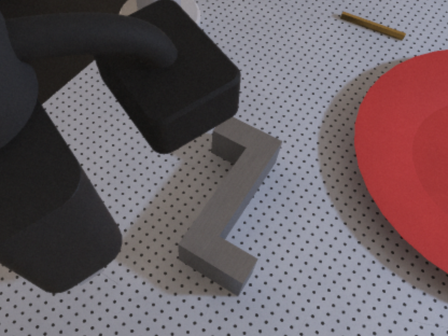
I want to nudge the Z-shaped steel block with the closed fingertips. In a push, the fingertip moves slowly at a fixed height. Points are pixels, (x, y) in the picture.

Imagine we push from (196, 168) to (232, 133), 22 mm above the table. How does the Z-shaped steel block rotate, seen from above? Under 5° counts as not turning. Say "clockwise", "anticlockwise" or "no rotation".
clockwise
